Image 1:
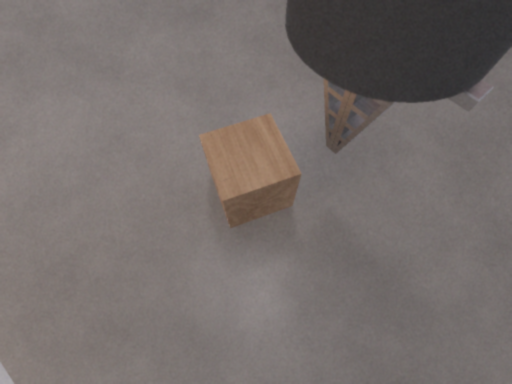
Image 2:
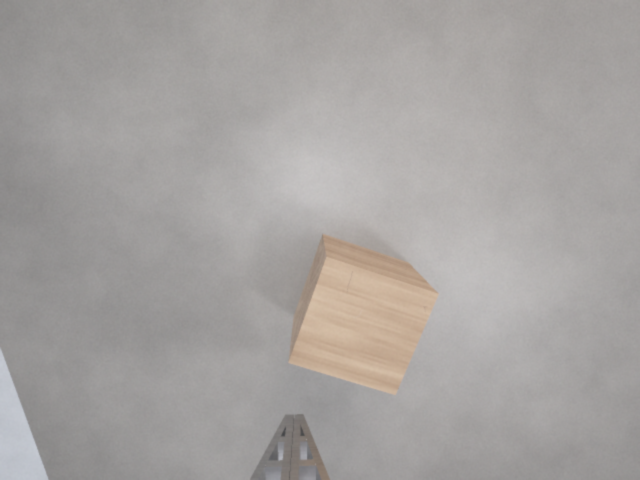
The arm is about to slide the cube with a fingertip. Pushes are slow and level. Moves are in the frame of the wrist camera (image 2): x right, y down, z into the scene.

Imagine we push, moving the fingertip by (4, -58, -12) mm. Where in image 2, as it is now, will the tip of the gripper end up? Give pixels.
(302, 302)

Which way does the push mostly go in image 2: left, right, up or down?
up

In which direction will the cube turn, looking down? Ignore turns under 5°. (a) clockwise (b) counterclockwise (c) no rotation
a
